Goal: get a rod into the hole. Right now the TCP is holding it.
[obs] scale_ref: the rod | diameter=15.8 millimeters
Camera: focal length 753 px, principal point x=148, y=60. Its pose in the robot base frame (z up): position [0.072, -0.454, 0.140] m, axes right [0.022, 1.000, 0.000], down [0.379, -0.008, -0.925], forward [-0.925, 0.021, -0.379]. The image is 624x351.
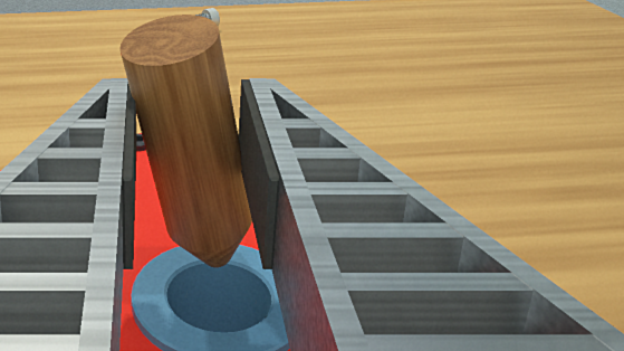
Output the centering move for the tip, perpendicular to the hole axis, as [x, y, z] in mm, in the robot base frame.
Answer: [7.9, -0.5, 0.0]
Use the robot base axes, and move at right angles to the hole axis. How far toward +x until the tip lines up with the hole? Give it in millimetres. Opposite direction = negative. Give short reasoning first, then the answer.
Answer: Move to the right ≈ 0.5 mm, along [0.14, 0.99, 0.00]
Move away from the viewer ≈ -7.9 mm, along [-0.99, 0.14, 0.00]
x: 0.5 × 0.14 + -7.9 × -0.99 = 7.9 mm
Answer: 7.9
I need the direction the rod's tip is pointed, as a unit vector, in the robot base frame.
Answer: [-0.12, 0.21, -0.97]
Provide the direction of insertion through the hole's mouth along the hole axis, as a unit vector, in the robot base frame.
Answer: [0.00, 0.00, -1.00]
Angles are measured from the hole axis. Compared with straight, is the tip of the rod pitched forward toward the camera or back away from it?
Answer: The tip is pitched back away from the camera.
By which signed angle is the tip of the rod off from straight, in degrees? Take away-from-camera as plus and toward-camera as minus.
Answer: +9°
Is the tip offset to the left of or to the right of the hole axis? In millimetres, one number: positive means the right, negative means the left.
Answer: -0.5
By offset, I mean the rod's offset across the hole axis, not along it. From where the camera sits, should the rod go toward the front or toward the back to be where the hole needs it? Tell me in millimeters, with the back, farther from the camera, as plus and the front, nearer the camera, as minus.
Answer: -7.9 mm
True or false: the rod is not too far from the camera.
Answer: False
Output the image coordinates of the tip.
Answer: x=217, y=257
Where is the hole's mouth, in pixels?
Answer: x=219, y=293
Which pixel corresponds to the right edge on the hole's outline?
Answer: x=271, y=297
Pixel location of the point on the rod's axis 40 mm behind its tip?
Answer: x=177, y=77
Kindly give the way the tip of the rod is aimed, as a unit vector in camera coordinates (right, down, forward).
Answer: [0.21, 0.85, 0.48]
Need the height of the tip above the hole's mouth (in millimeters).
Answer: 1.7 mm
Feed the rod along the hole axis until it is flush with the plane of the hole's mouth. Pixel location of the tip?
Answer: x=217, y=265
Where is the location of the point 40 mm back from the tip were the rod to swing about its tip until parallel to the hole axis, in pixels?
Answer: x=226, y=58
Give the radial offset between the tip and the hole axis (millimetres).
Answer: 7.9 mm
